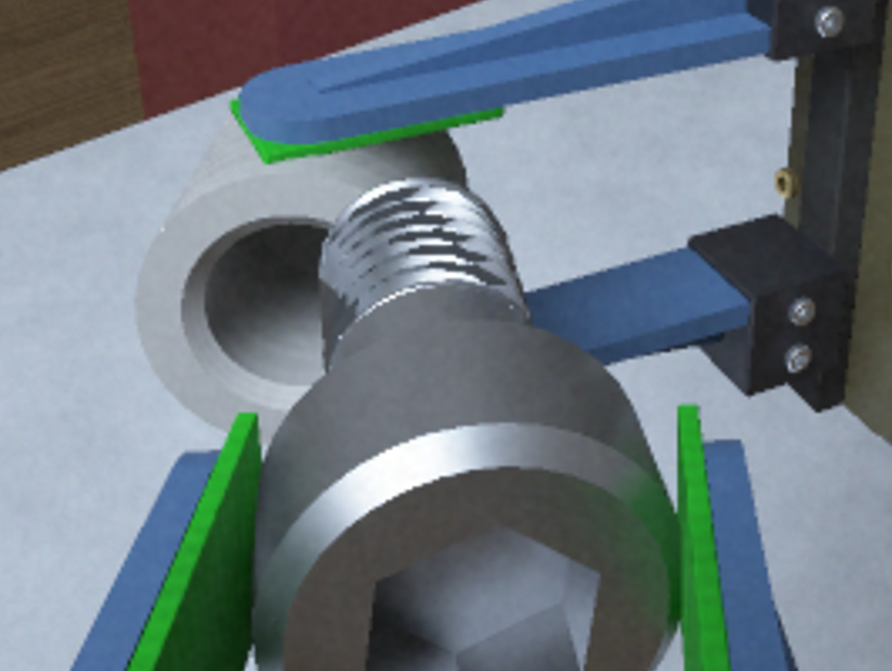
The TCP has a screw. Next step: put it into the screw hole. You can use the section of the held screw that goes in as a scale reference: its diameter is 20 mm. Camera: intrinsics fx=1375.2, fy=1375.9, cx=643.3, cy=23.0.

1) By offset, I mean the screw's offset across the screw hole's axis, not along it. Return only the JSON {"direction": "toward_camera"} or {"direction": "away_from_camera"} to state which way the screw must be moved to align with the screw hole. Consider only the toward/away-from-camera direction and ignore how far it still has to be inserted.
{"direction": "away_from_camera"}
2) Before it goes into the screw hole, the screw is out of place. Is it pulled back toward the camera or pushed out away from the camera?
Pulled back
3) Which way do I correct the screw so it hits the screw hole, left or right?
left
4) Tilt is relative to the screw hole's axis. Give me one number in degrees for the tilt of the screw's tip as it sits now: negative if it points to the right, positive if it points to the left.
+10°
